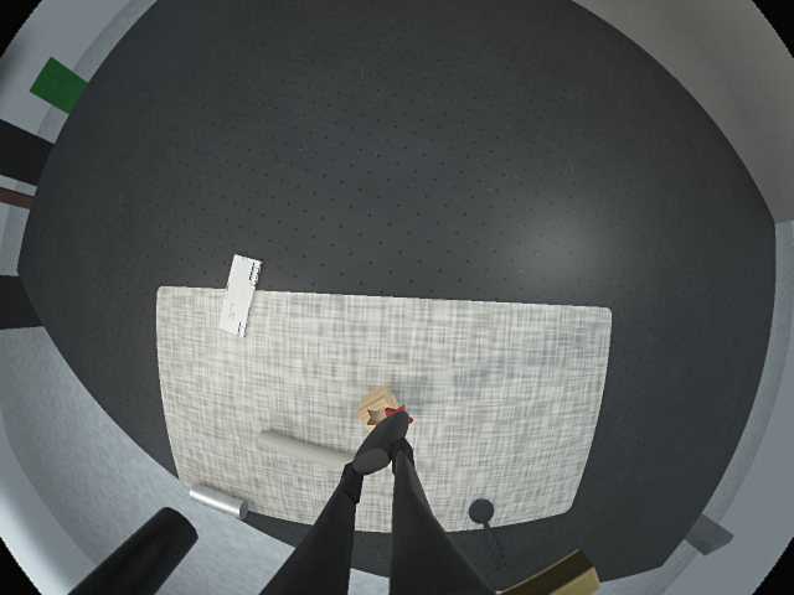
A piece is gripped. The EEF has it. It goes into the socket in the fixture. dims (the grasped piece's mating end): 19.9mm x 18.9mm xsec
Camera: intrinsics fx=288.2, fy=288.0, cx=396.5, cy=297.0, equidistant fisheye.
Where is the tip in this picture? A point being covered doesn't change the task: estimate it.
x=398, y=416
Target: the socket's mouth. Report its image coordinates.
x=378, y=418
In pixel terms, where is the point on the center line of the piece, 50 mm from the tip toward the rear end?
x=384, y=439
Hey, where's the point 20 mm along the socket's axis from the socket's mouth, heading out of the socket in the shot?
x=377, y=429
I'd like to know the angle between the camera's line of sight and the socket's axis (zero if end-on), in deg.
24°
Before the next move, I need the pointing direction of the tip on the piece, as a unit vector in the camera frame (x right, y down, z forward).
[0.15, 0.16, 0.98]
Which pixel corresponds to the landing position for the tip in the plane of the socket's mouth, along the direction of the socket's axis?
x=398, y=408
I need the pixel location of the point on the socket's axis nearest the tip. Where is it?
x=377, y=427
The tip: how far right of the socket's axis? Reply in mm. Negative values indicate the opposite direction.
+14.1
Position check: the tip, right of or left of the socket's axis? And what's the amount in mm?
right, 14.1 mm
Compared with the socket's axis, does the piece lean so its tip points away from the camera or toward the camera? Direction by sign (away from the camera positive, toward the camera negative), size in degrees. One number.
+9
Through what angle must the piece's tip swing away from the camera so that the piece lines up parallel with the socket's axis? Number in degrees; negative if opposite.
-9
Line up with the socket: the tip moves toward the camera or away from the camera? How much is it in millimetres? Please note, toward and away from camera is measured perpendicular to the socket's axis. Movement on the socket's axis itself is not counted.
away, 9.0 mm
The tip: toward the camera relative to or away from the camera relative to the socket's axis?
toward
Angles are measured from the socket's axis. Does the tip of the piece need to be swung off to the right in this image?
No.
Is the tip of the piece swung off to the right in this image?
Yes.
